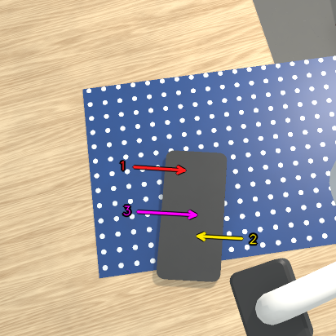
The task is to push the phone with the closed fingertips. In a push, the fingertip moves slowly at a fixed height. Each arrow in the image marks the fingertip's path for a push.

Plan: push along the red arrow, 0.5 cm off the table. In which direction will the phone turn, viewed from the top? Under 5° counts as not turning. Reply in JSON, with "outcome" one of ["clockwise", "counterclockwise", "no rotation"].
{"outcome": "clockwise"}
